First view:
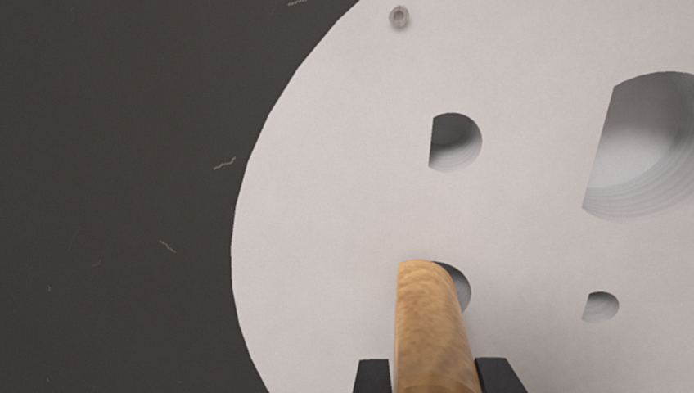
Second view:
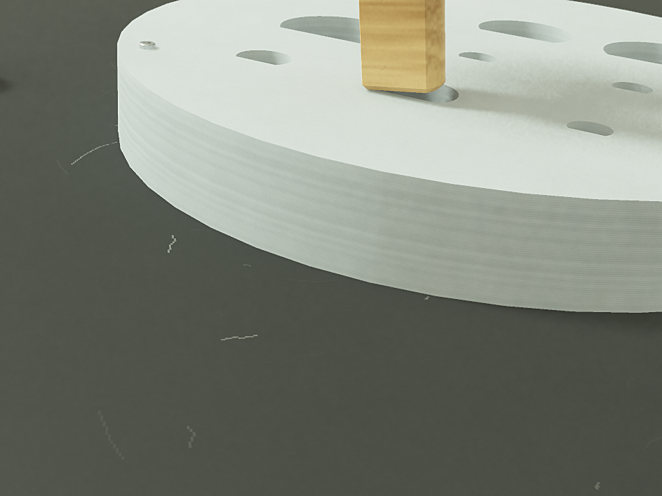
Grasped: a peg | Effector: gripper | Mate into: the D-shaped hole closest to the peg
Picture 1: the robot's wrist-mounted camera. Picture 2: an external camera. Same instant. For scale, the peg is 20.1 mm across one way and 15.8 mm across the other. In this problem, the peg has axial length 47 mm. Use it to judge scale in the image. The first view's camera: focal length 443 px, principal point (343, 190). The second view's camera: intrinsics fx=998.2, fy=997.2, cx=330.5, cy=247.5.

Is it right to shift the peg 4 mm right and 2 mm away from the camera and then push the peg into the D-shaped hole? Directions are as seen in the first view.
Not yet. Tilt the peg's back end 8° away from the camera, pivoting on its tip. Then make that move, and slide it straight in.
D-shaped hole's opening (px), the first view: (431, 293)
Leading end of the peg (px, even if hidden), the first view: (417, 291)
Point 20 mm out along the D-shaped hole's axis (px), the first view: (436, 347)
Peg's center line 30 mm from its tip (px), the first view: (423, 363)
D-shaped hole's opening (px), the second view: (415, 90)
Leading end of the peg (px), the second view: (403, 87)
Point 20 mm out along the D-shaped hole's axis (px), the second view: (425, 8)
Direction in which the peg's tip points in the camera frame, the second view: [0.05, 0.93, 0.37]
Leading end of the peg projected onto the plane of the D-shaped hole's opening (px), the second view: (403, 92)
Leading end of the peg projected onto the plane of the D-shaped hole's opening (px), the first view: (417, 287)
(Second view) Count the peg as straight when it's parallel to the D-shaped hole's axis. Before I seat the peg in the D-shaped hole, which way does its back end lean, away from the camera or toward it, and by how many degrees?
Away from the camera, by 3 degrees.
